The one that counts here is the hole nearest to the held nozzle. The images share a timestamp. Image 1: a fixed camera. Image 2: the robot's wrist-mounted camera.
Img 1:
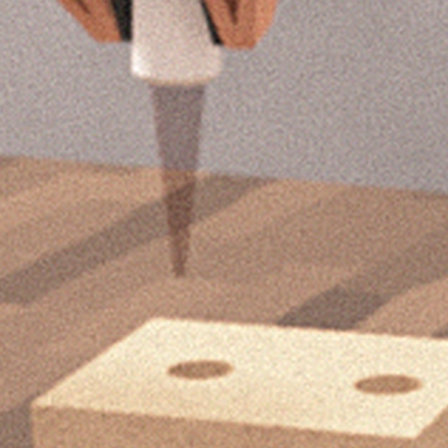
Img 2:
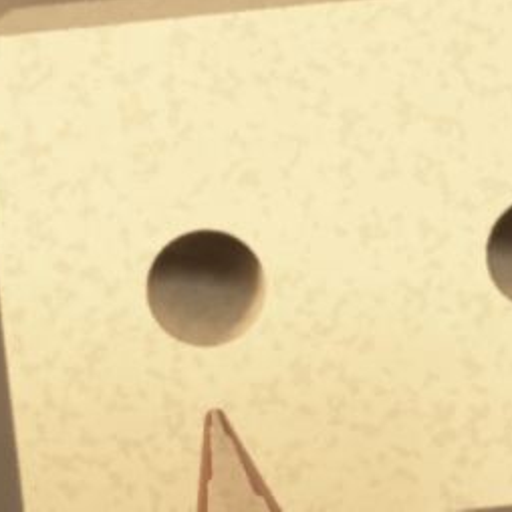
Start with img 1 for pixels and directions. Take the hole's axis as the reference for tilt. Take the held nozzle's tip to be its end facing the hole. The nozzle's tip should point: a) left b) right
b
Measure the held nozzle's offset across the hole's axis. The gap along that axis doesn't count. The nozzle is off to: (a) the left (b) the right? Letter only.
a
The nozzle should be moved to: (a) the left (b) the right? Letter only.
b
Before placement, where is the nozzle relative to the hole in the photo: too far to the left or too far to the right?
It's too far to the left.
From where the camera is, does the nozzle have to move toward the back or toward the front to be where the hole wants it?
back
